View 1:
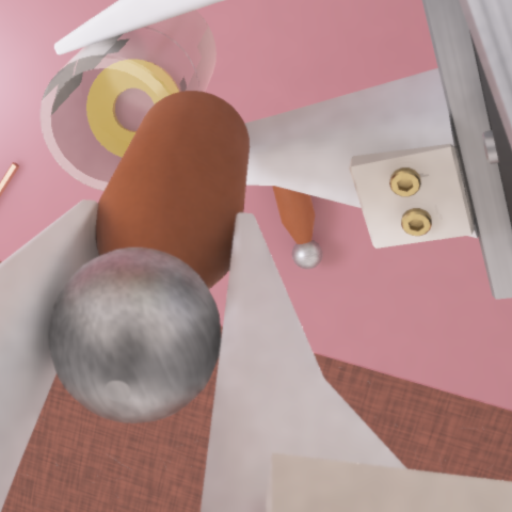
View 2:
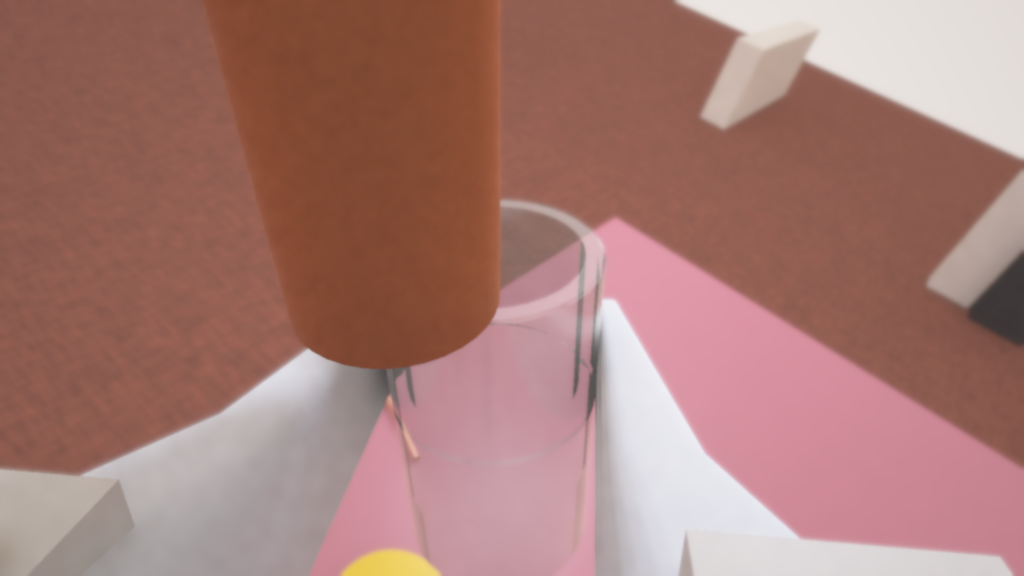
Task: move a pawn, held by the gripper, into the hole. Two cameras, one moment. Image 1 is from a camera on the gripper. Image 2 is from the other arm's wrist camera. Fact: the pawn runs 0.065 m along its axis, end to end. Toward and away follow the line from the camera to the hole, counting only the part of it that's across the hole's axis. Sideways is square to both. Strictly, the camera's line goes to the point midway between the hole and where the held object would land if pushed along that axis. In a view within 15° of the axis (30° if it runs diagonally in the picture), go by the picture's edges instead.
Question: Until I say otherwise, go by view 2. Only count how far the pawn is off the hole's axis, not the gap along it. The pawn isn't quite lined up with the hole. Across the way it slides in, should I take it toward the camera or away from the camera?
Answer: away

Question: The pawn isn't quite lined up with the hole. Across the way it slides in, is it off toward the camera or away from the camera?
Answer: toward

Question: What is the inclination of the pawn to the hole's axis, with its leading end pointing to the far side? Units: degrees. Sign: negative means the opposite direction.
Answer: 4

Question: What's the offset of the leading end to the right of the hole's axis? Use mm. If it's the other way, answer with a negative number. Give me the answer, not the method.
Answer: -10.1

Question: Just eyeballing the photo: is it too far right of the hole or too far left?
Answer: It's too far left.

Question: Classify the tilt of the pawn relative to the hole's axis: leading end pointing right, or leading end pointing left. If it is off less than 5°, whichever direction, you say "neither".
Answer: neither

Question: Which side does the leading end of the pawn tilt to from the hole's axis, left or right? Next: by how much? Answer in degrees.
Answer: left, 1°

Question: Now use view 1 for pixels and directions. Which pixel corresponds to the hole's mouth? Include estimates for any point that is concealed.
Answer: [110, 128]

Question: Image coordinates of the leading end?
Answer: [193, 144]

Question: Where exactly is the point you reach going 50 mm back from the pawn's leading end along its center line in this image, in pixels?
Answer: [146, 299]

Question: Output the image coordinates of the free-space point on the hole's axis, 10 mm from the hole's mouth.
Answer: [95, 150]

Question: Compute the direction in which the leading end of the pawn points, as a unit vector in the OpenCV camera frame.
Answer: [0.14, -0.43, 0.89]

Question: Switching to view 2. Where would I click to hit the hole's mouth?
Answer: [487, 251]

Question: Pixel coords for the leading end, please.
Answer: [396, 298]

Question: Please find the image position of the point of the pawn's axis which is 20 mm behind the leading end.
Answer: [370, 98]

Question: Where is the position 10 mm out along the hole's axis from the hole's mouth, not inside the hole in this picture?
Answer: [484, 172]

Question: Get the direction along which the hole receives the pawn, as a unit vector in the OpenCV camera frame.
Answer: [0.02, 0.82, 0.57]

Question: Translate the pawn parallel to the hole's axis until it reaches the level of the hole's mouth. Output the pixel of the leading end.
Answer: [400, 325]

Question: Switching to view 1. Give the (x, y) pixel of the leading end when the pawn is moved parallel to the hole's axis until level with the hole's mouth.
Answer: [196, 136]
